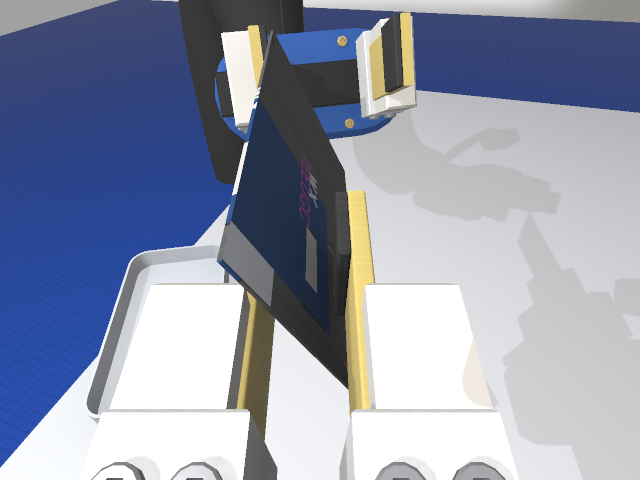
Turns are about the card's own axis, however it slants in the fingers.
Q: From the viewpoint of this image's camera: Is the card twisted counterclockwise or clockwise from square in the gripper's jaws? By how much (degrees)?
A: 25 deg counterclockwise
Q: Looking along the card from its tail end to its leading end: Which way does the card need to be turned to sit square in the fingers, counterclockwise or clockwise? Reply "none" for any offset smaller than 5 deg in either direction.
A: clockwise
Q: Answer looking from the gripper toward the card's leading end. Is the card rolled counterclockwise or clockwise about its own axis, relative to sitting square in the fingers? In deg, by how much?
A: 25 deg counterclockwise
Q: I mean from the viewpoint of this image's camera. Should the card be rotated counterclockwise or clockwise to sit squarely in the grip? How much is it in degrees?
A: 25 deg clockwise
